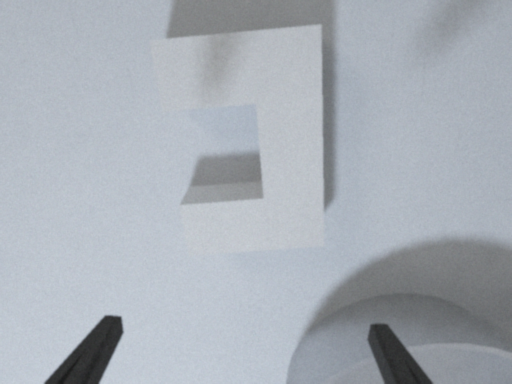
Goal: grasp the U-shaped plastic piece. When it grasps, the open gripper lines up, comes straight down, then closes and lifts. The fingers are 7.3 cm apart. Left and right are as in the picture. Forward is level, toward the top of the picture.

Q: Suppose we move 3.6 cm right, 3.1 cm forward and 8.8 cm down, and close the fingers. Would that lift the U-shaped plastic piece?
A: Yes

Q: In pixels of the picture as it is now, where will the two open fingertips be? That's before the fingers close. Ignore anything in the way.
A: (249, 148) and (393, 153)
